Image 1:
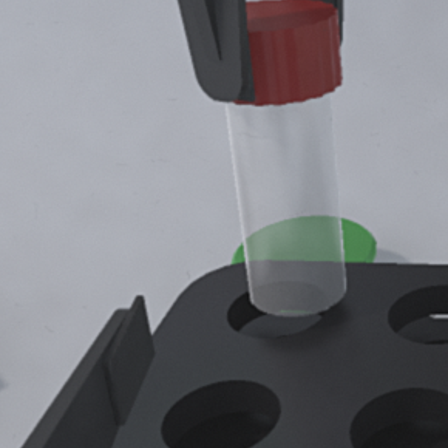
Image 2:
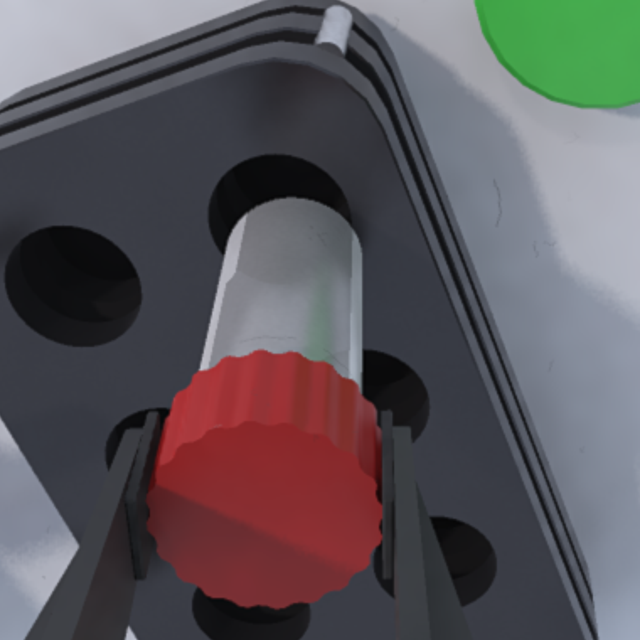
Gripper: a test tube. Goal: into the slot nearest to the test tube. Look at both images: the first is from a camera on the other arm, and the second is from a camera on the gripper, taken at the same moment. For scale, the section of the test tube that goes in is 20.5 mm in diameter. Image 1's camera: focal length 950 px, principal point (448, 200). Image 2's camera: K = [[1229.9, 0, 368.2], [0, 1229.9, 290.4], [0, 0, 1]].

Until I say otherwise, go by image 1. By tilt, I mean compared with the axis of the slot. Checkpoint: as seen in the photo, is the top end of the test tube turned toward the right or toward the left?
right
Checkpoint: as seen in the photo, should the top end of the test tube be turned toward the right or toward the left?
left
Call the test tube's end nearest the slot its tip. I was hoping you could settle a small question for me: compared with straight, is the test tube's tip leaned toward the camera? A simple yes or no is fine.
Yes
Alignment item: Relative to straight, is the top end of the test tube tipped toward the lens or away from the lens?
The top end is tipped 2.4° away from the lens.
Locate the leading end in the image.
(299, 294)
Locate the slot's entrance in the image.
(277, 308)
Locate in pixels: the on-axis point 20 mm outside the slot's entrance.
(264, 228)
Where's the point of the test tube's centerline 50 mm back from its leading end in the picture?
(275, 70)
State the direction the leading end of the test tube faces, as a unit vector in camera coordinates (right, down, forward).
[0.03, 0.91, 0.42]
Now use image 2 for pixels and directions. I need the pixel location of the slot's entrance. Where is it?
(279, 221)
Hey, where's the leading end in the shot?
(294, 257)
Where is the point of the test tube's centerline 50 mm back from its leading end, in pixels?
(272, 457)
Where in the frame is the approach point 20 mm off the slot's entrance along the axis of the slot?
(261, 283)
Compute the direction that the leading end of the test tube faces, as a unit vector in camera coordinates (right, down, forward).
[0.00, -0.48, 0.88]
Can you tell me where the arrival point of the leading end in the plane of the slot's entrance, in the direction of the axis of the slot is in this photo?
(296, 247)
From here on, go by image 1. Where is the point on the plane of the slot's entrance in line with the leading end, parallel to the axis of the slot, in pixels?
(301, 306)
